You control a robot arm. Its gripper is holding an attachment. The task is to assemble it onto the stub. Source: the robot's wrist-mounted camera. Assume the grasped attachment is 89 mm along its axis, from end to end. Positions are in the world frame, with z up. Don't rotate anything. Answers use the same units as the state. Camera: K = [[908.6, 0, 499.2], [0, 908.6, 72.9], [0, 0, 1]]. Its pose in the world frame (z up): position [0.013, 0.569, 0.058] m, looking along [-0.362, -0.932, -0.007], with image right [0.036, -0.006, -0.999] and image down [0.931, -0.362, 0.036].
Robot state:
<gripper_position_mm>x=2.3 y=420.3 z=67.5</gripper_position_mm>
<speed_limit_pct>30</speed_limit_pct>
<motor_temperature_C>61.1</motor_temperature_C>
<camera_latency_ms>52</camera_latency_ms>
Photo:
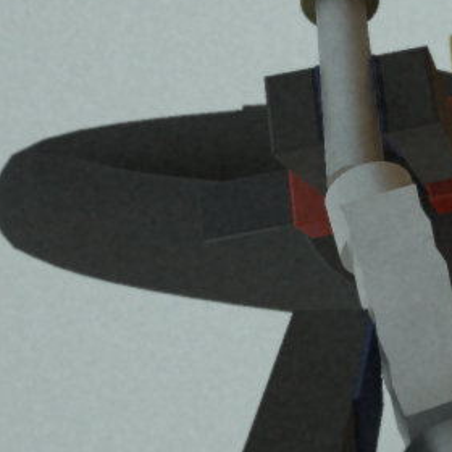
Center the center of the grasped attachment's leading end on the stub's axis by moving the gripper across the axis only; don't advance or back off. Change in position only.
x=5.2 y=-11.3 z=2.8

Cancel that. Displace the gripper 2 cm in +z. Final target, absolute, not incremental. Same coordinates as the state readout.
x=2.3 y=420.3 z=87.5
